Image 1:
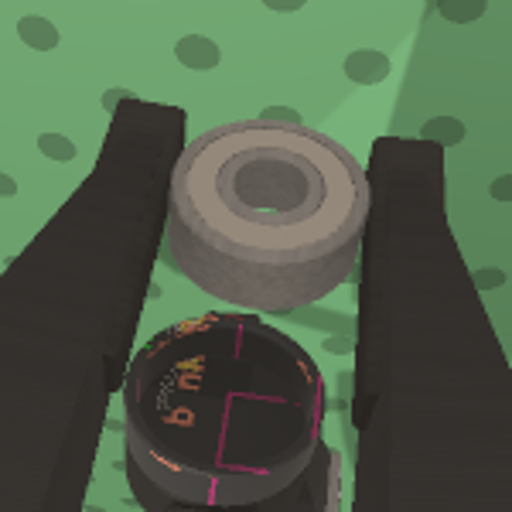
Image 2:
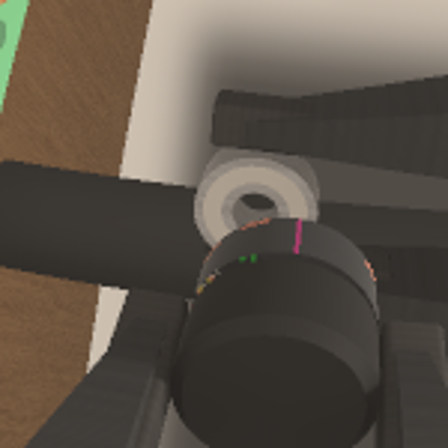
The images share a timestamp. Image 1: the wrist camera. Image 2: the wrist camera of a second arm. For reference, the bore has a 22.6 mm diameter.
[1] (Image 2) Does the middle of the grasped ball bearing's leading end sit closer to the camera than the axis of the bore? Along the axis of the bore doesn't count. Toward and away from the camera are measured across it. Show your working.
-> Image 2: leading end at x=255, y=213, bore at x=287, y=291
Image 1: leading end at x=263, y=234, bore at x=225, y=391
Let g be the gap along the axis, d the offset away from image 2's camera, and s the offset to the right in image 2
s ≈ -7.2 mm
In image 2 it looks 13.0 mm out along the axis: 0.56 g - 0.83 d - 0.04 s = 13.0
In image 1 it looks 1.8 mm across the axis (right is positive): 1.0 d + 0.03 s = 1.8
Solving: g = 25.7 mm, d = 2.0 mm
Final answer: No

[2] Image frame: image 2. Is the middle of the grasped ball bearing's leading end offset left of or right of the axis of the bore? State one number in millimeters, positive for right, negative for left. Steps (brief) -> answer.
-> Leading end at x=255, y=213, bore at x=287, y=291
Gap along the axis ≈ 25.6 mm
Pushed straight in, it lands at x=237, y=294
Its miss has a component of 49.0 px left
Scale that way ≈ 6.85 px/mm
Offset = 49.0 / 6.85 = 7.2 mm
Final answer: -7.2

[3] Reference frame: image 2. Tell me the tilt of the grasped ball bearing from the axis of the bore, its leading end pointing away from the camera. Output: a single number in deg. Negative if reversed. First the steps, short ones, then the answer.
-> Leading end at x=255, y=213
10 mm back along its center line: x=260, y=188
If it were straight, that would be at x=260, y=188
The difference has a component of 0.1 px closer to the camera
At about 4.75 px/mm, that's 0.1 / 4.75 = 0.0 mm
Its back end leans asin(0.0 / 10) = 0° that way
Final answer: 0
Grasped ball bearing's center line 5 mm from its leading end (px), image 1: x=267, y=207
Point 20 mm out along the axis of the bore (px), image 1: x=237, y=308
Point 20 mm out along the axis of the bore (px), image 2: x=295, y=226
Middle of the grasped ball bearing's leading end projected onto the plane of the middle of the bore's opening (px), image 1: x=245, y=349
